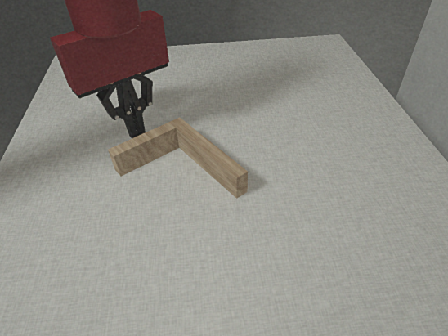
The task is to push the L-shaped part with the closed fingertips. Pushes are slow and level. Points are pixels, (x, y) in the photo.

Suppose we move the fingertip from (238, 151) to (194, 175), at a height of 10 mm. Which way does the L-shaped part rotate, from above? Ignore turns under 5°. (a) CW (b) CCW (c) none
a
